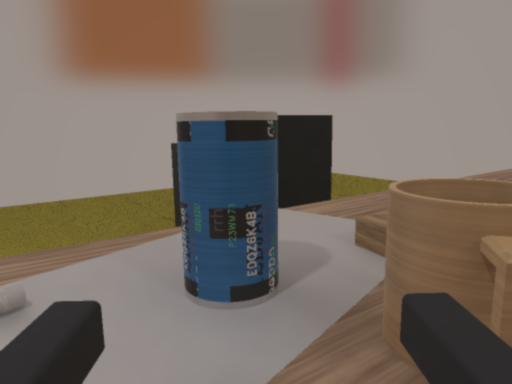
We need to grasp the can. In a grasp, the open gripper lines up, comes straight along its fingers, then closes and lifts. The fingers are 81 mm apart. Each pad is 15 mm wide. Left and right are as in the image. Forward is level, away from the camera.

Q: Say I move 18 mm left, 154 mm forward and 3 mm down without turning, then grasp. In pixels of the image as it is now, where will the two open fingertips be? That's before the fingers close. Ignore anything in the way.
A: [167, 211] and [288, 209]

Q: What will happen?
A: It's held firmly, and lifts cleanly.

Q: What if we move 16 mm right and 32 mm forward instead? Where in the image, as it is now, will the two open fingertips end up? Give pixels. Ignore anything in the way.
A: [184, 278] and [412, 273]

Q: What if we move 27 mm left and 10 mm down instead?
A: [7, 359] and [300, 351]

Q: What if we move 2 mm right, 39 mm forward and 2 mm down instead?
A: [150, 277] and [366, 272]

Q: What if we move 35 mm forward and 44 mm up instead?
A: [133, 152] and [368, 148]

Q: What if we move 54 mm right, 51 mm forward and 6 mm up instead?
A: [286, 243] and [486, 239]

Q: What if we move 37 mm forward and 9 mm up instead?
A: [141, 251] and [363, 246]

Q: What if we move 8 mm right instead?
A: [134, 325] and [429, 318]

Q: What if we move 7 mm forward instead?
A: [113, 313] and [391, 307]
